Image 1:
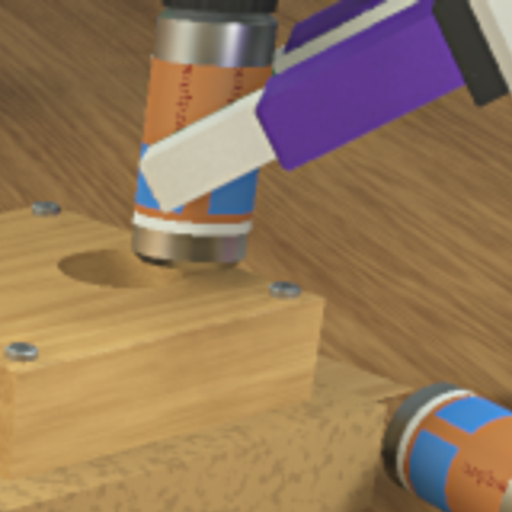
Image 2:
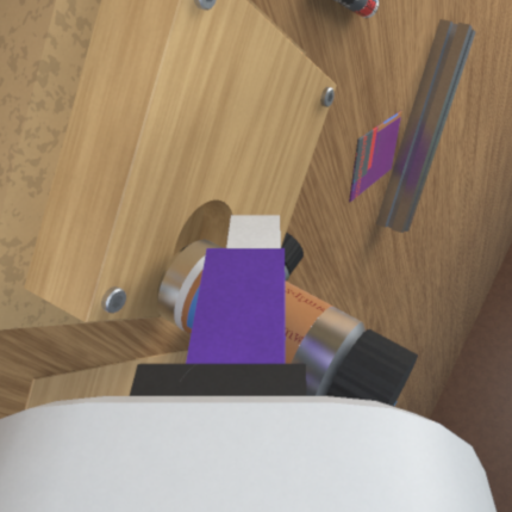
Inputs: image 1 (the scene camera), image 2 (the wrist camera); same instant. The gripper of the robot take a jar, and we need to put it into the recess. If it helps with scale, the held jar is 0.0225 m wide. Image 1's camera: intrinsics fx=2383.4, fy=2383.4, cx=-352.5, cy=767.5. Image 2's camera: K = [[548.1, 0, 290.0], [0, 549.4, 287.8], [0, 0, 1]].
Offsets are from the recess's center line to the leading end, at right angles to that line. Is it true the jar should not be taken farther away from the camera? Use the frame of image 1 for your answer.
No

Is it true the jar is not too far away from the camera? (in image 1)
Yes

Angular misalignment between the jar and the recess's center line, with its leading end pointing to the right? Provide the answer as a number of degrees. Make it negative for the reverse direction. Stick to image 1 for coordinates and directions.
-1

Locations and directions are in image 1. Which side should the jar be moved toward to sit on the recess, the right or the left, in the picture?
left

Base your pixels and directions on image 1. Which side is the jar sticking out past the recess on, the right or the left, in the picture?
right

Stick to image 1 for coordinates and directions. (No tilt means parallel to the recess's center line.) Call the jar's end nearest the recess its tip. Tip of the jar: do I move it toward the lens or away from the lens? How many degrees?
Away from the lens, 7°

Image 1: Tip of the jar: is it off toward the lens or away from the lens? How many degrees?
Toward the lens, 7°

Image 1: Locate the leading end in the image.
x=187, y=262

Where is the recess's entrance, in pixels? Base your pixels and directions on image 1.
x=122, y=268

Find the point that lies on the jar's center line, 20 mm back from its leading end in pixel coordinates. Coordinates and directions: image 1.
x=200, y=158

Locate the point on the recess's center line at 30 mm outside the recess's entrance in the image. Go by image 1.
x=138, y=116

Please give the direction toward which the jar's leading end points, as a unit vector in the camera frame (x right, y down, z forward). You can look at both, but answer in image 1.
[-0.04, 0.93, 0.38]

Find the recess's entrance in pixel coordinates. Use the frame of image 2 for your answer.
x=205, y=246

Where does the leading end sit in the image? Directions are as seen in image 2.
x=182, y=276

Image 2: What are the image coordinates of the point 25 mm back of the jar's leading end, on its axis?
x=263, y=323

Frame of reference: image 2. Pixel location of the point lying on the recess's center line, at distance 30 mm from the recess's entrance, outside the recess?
x=300, y=287

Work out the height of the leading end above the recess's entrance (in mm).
2.5

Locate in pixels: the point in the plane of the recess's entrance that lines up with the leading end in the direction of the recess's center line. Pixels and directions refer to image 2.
x=174, y=273

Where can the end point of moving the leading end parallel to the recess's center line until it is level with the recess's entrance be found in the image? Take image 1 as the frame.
x=185, y=274

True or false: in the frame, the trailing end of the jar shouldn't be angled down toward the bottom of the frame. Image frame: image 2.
True
